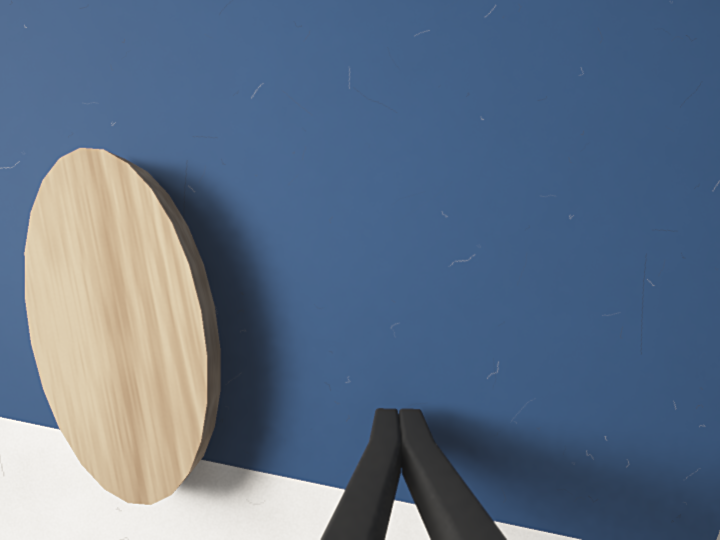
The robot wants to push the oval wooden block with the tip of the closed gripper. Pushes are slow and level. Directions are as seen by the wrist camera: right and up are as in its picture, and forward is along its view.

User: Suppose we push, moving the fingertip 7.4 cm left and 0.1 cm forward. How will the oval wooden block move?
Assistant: It slides, and turns clockwise by about 20° (seen from above).

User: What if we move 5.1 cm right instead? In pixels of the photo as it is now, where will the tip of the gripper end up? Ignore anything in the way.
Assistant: [560, 425]

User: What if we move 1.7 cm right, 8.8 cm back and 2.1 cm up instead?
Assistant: [552, 450]
